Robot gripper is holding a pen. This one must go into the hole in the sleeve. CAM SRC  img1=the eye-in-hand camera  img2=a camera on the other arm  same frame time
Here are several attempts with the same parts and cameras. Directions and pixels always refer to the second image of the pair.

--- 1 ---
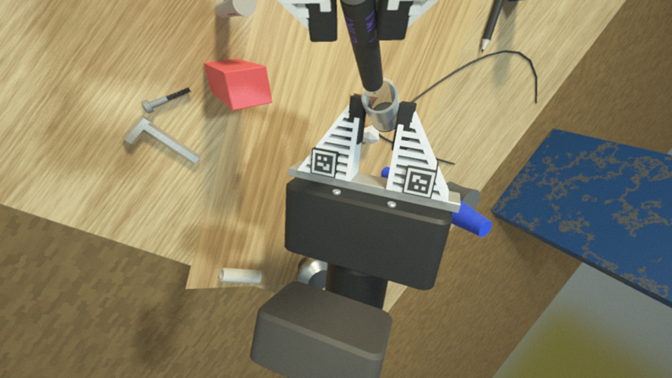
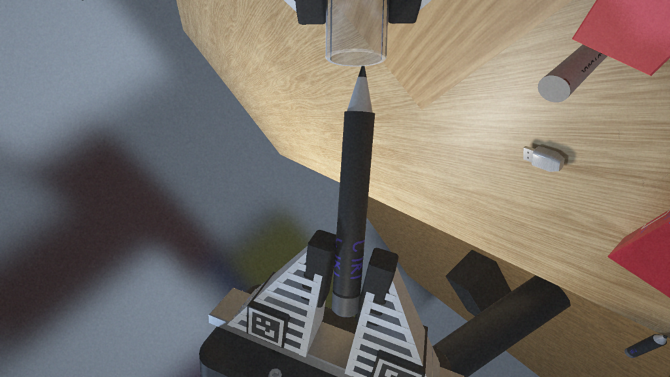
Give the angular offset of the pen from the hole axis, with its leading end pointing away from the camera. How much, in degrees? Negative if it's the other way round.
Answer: -0.6
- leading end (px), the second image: [363, 65]
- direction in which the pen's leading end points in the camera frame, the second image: [0.06, -0.98, -0.16]

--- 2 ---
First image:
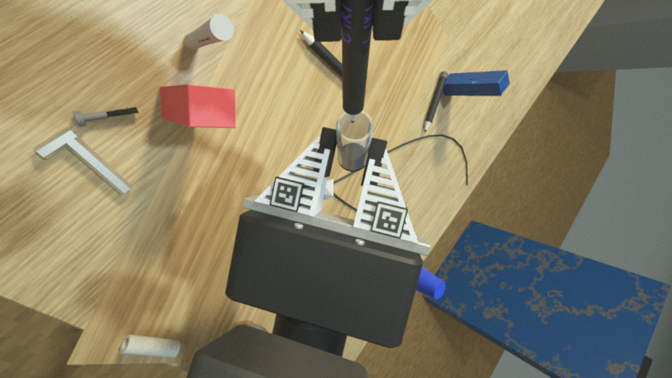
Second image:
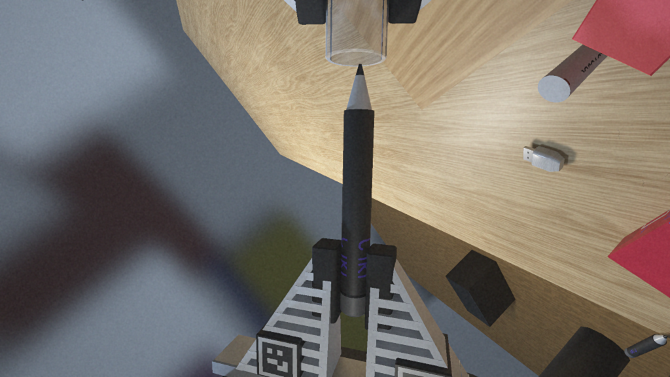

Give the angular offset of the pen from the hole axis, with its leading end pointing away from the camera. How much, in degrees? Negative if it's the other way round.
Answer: 0.0
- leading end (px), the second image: [360, 64]
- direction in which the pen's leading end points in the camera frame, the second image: [0.01, -0.99, -0.15]

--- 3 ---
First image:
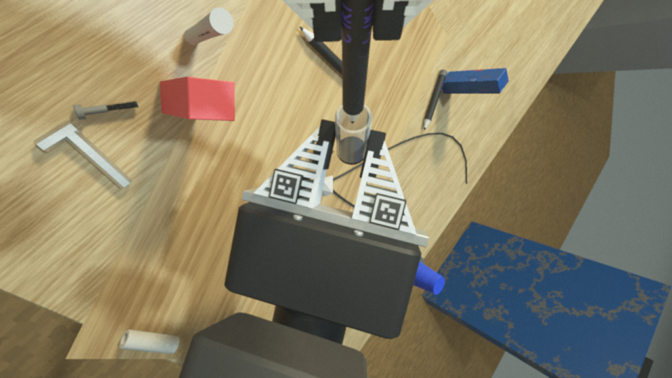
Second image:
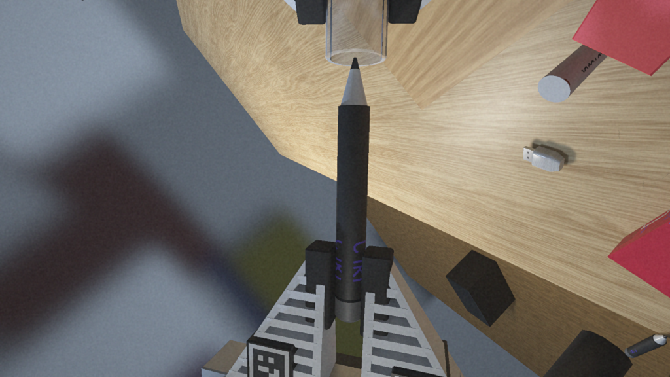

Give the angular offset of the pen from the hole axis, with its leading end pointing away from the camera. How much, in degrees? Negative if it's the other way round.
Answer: 0.0
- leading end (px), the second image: [355, 57]
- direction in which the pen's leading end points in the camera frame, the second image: [0.01, -0.99, -0.15]

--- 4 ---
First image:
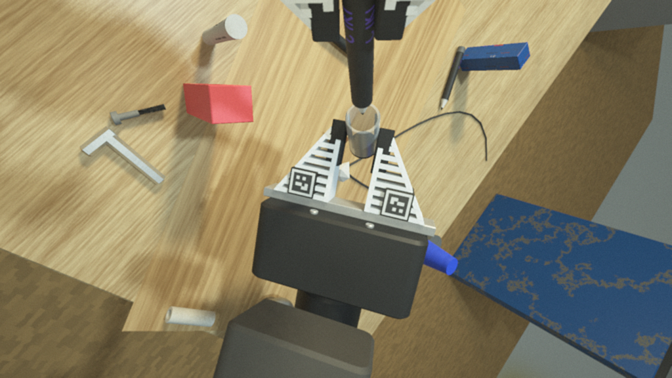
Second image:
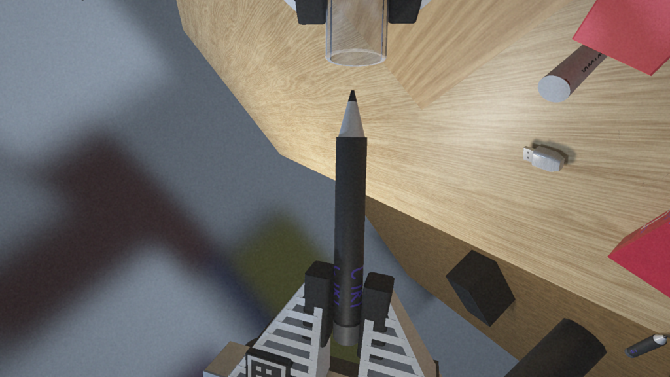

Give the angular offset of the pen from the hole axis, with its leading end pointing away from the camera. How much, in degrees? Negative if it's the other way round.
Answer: -0.2
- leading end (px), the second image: [352, 90]
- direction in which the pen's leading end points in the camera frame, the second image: [0.01, -0.99, -0.15]

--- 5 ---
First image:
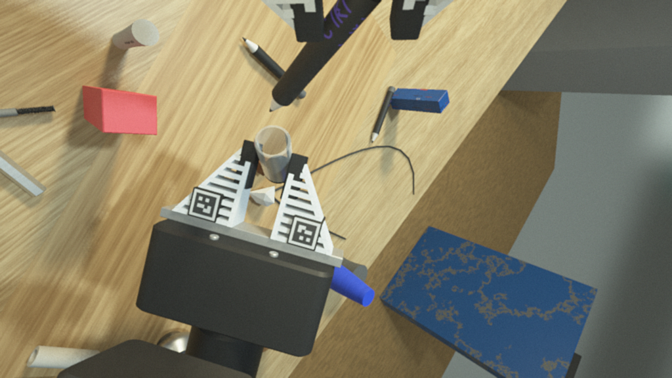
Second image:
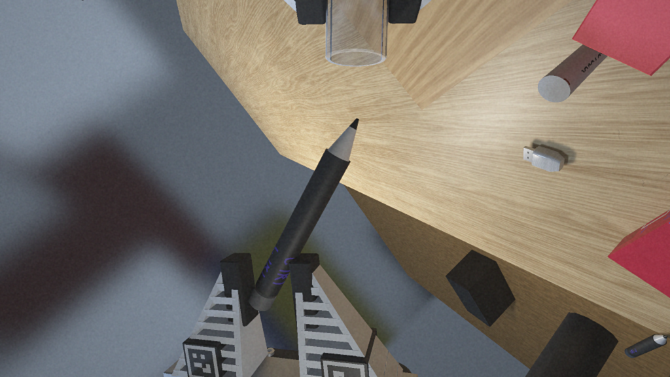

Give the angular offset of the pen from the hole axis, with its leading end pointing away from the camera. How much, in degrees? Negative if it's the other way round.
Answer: -6.0
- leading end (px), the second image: [357, 118]
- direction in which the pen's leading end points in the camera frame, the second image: [0.47, -0.85, -0.25]
